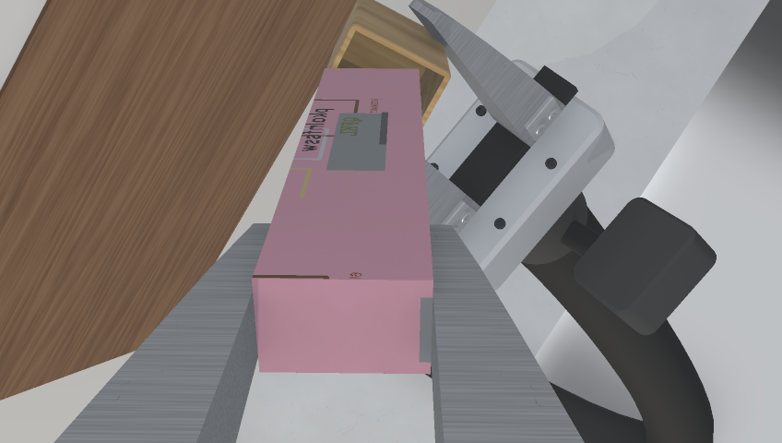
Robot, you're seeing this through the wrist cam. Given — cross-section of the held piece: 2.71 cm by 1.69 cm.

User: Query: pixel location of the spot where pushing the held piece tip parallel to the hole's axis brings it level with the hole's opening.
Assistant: (373,86)

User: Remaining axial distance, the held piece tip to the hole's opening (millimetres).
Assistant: 11.0 mm

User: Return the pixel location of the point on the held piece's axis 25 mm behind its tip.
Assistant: (368,124)

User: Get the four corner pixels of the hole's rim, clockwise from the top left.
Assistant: (355,30), (444,76), (413,132), (326,88)

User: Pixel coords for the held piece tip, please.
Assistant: (372,97)

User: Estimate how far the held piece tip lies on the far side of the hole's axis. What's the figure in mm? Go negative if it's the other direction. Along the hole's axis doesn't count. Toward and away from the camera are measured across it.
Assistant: 1.5

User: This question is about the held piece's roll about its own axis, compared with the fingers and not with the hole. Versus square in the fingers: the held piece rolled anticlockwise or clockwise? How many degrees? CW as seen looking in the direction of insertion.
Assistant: 0°

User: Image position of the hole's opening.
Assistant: (385,82)

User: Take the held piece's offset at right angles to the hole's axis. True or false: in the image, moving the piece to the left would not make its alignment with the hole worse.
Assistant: False

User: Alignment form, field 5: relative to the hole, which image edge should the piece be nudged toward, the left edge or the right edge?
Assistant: Right edge

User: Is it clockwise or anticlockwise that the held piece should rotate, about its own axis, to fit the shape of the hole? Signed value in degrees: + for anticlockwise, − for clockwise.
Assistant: -27

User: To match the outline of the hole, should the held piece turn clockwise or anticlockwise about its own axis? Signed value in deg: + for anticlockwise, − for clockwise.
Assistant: -27

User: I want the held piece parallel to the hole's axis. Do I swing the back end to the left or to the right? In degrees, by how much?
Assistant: 0°

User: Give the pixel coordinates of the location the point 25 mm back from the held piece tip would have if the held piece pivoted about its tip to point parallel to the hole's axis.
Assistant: (368,124)

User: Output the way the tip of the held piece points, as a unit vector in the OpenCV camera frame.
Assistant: [0.01, -0.43, 0.90]

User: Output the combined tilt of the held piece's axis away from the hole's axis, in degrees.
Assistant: 0
